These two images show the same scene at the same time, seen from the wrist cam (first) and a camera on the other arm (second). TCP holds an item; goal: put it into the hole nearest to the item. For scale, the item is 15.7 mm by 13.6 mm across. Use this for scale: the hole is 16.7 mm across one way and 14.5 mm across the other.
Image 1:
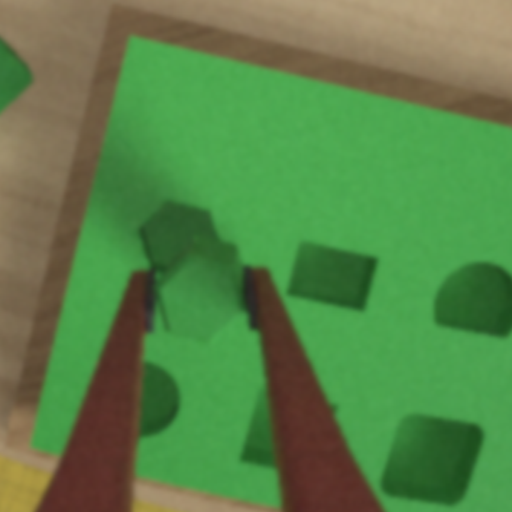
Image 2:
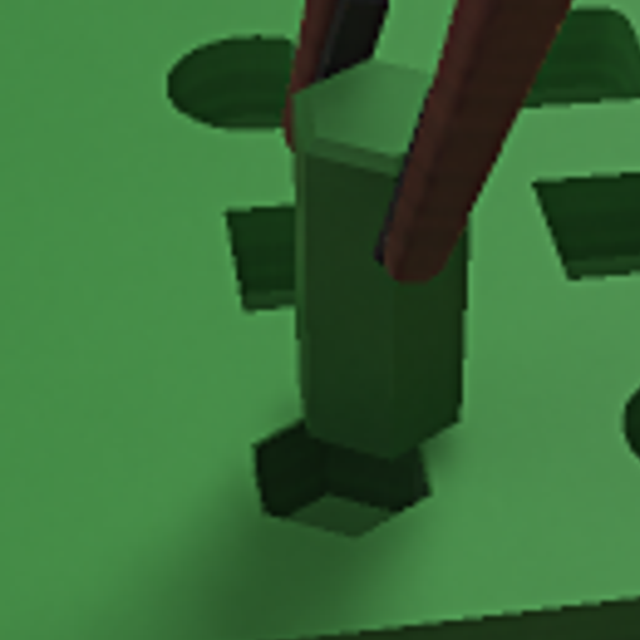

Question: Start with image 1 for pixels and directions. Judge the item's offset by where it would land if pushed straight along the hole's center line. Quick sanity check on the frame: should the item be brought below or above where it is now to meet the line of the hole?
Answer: Above
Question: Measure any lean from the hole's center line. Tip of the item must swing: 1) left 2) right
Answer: 1
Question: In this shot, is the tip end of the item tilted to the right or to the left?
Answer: It's tilted to the right.
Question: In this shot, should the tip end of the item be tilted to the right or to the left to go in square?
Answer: It should be tilted to the left.
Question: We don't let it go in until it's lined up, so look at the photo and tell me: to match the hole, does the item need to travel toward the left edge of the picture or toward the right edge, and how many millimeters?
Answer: Toward the left edge, 6 mm
